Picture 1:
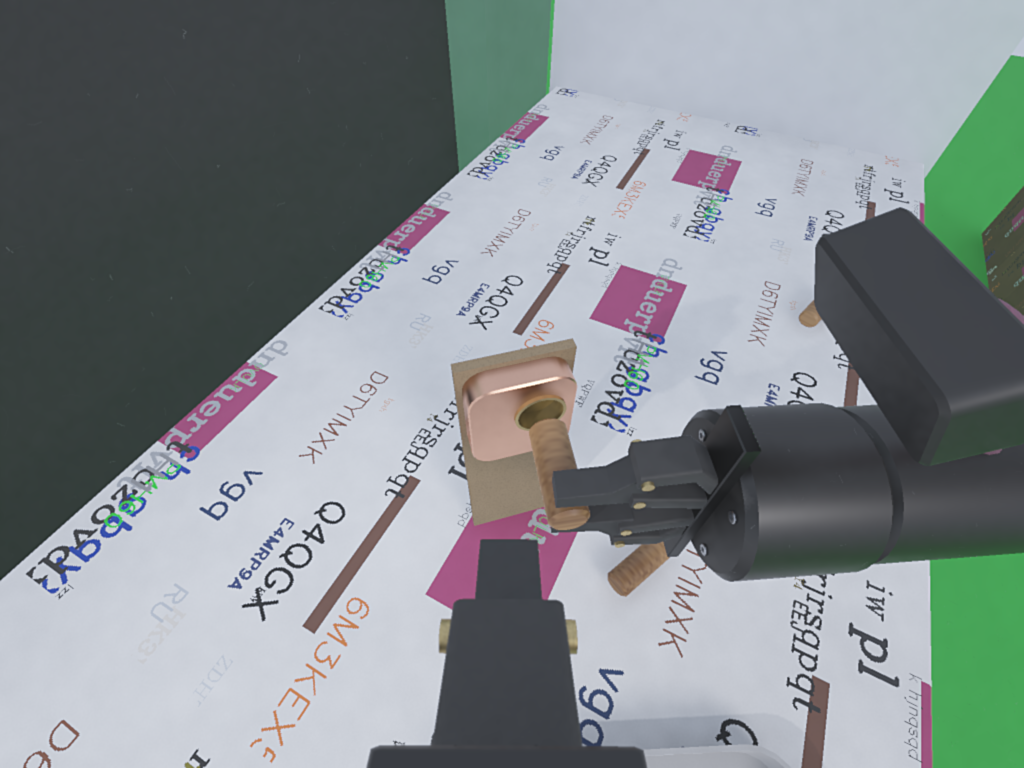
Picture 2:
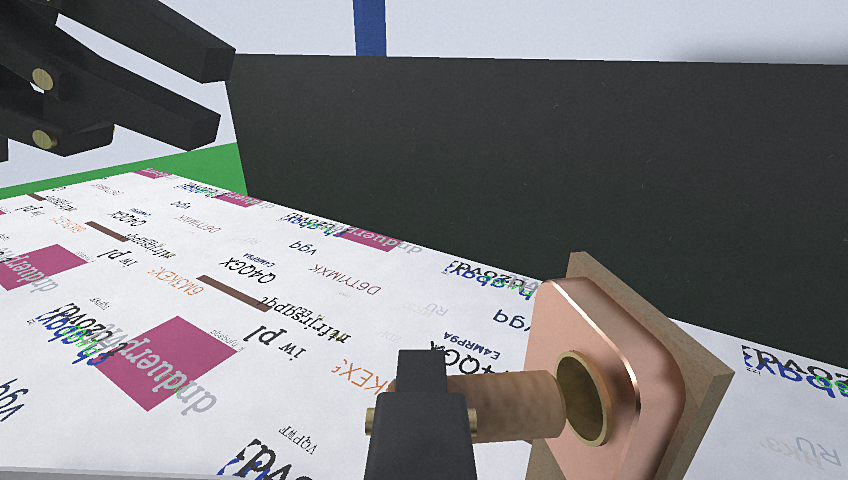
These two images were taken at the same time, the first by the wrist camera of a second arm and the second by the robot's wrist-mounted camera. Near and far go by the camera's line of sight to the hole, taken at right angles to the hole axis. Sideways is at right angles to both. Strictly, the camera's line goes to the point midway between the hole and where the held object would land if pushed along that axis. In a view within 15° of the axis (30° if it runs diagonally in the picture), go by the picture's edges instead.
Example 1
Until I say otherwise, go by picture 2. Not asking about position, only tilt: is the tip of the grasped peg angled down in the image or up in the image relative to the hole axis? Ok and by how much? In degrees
down, 5 deg

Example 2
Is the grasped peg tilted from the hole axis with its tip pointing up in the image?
no

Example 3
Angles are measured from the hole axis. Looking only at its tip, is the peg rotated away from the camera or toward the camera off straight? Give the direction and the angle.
Toward the camera, 4°
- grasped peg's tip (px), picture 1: (546, 427)
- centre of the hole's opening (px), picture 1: (541, 415)
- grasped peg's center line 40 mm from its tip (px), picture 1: (566, 508)
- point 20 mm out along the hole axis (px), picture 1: (555, 450)
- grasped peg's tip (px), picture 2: (555, 402)
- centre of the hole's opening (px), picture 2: (577, 397)
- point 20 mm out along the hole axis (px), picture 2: (511, 408)
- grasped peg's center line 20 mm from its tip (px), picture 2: (484, 407)
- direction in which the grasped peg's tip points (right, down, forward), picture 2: [1.00, -0.03, 0.08]
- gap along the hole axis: 7.2 mm
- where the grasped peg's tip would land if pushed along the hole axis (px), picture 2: (578, 398)
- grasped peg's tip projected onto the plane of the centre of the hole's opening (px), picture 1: (541, 414)
